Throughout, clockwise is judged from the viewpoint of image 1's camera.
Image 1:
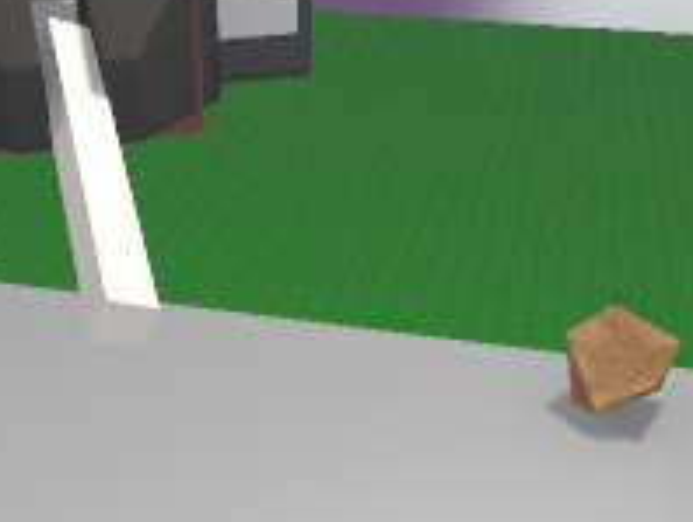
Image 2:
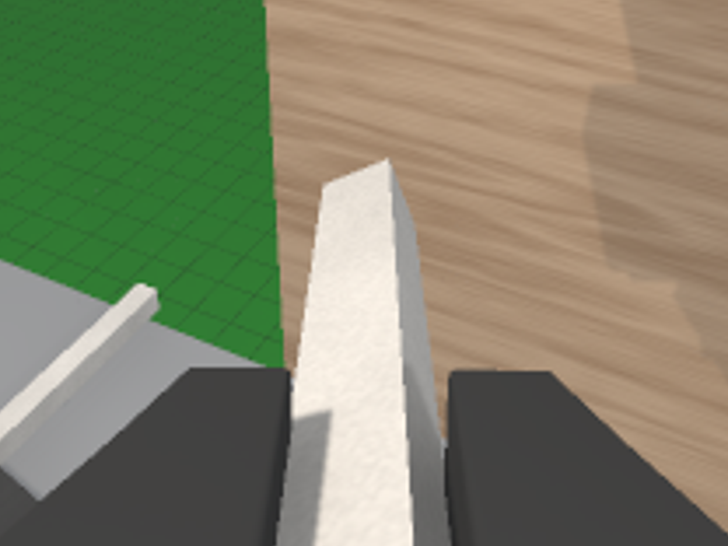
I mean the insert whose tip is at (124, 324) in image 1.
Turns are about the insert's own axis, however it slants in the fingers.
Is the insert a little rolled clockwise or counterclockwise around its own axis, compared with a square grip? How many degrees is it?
clockwise, 22°
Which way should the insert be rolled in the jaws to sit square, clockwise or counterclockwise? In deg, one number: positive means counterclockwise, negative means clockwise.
22
